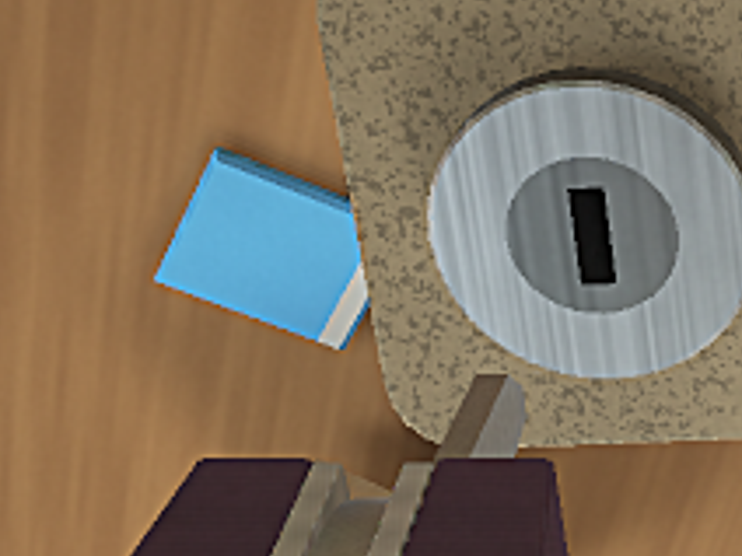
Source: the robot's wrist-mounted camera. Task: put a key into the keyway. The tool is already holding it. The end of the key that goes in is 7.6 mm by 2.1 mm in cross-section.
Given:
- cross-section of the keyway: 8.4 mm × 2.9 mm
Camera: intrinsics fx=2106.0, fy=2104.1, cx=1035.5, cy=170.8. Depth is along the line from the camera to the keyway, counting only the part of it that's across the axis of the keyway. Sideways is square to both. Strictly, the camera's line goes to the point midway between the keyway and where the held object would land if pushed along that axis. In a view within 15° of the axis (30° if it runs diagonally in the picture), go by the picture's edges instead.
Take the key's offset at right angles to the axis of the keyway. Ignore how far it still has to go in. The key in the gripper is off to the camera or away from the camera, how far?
To the camera, 0.8 mm.
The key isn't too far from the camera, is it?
No, it isn't.
